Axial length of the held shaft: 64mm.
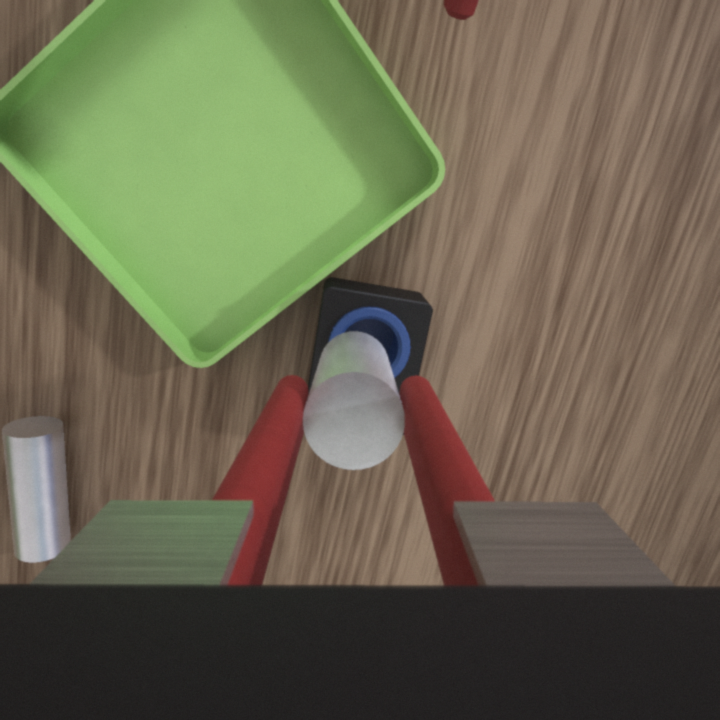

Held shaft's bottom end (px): (354, 365)
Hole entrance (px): (369, 348)
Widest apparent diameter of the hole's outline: 59 px
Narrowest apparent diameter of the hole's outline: 56 px
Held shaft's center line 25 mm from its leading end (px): (354, 382)
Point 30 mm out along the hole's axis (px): (373, 370)
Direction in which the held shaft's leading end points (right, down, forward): [0.00, -0.19, 0.98]
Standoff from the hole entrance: 35.8 mm
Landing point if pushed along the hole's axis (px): (351, 339)
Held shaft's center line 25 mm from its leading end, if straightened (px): (356, 390)
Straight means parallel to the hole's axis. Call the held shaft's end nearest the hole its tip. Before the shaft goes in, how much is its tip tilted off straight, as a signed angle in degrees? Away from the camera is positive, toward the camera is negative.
+6°
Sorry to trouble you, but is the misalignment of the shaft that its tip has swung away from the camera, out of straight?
Yes
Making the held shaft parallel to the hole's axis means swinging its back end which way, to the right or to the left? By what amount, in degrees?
1° right
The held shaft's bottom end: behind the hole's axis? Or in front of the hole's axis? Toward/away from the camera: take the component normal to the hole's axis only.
In front
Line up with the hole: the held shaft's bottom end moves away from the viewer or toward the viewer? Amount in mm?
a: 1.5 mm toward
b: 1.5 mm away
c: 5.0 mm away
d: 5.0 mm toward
c
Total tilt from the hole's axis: 6°
